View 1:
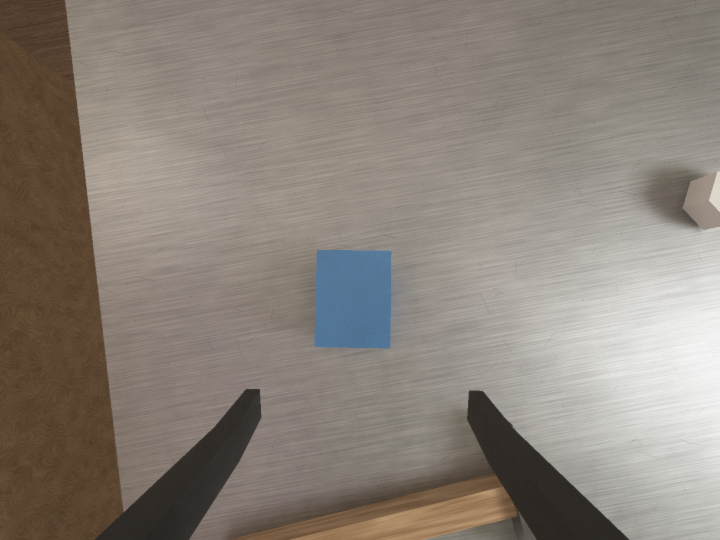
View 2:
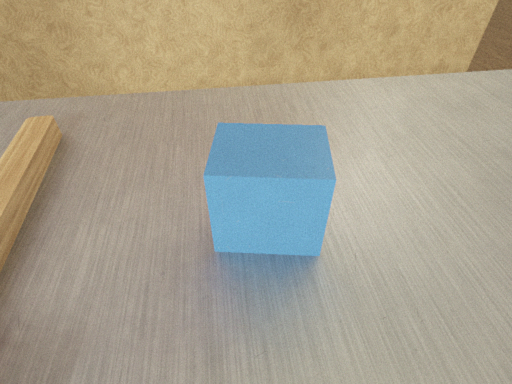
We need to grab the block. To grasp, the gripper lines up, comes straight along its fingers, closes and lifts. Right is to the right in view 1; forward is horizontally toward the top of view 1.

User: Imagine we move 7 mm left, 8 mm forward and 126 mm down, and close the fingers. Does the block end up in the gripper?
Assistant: Yes.

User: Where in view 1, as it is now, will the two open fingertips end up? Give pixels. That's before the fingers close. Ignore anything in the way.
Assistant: [303, 339] and [405, 340]

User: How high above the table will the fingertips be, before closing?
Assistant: 8 mm

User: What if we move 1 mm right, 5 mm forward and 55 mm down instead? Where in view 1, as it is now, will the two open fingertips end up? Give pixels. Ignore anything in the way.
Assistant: [294, 361] and [437, 362]

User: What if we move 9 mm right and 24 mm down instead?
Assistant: [297, 386] and [471, 388]

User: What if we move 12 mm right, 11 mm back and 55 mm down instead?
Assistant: [315, 392] and [459, 393]

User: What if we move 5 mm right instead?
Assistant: [275, 403] and [482, 405]

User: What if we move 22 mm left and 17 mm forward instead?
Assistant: [201, 355] and [405, 356]

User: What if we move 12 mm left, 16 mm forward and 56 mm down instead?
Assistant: [270, 340] and [411, 341]

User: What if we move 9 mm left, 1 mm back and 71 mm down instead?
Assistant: [281, 367] and [413, 368]
